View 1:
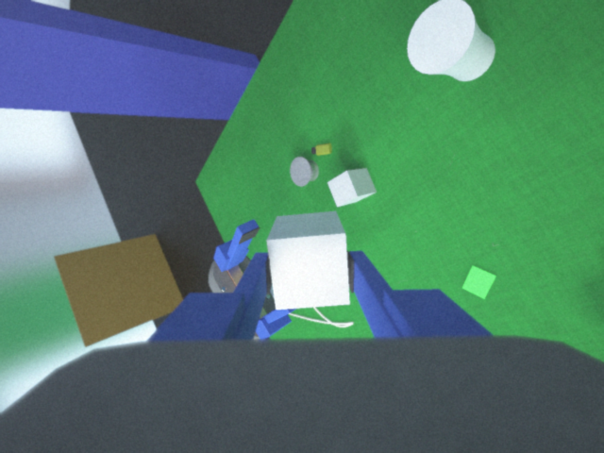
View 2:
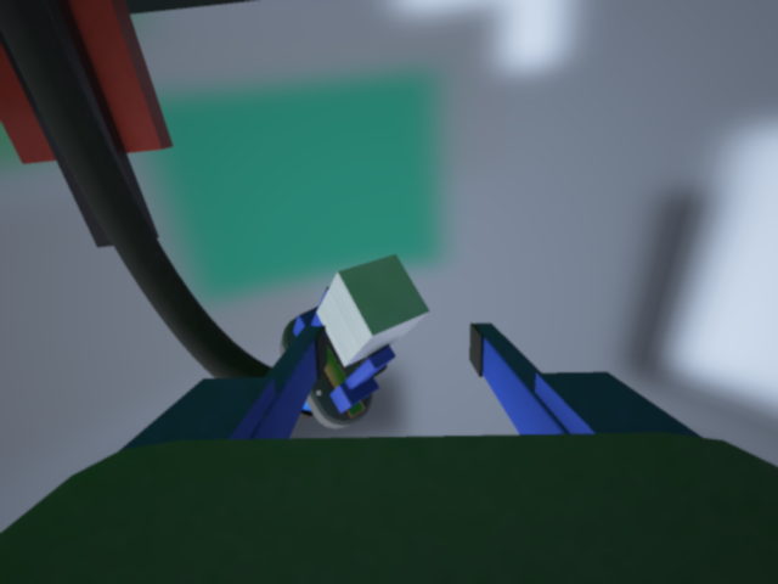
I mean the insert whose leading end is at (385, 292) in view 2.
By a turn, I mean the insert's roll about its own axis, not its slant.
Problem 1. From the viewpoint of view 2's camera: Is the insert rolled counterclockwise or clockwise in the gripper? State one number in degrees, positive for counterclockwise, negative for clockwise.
-5
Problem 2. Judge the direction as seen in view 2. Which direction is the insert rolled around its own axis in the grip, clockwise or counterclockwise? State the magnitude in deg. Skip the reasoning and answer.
5° clockwise
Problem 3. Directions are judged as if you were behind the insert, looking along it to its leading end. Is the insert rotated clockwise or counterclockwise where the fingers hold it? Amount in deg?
5° counterclockwise
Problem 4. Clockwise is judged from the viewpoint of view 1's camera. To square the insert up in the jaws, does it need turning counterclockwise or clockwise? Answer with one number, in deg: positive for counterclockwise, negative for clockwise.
-5
